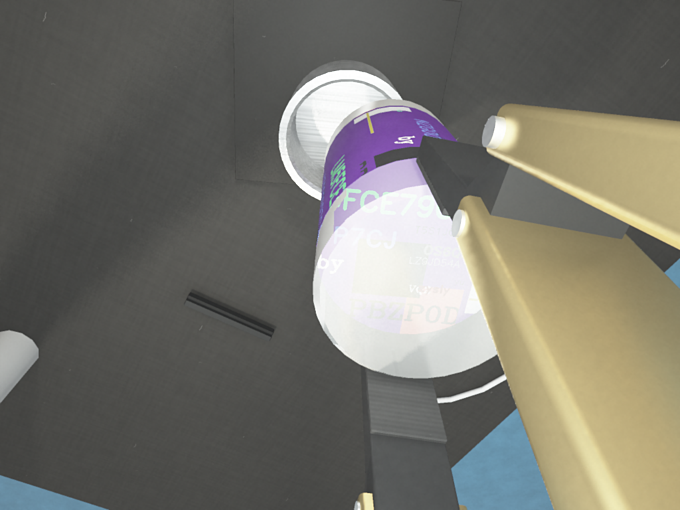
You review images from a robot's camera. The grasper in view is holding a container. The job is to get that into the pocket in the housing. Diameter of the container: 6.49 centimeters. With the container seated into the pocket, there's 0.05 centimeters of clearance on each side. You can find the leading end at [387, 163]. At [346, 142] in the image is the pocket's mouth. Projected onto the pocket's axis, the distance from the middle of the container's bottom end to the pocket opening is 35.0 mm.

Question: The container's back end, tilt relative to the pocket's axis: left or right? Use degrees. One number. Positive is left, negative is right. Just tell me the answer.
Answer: 0
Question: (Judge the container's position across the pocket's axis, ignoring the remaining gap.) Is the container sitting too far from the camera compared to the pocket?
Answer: Yes
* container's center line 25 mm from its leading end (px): [393, 180]
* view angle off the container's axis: 19°
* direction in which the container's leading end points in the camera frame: [0.00, -0.48, 0.88]
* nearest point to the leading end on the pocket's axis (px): [347, 160]
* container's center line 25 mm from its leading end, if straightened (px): [393, 180]
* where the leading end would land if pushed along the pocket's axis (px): [382, 145]
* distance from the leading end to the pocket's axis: 20.9 mm
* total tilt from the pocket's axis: 0°
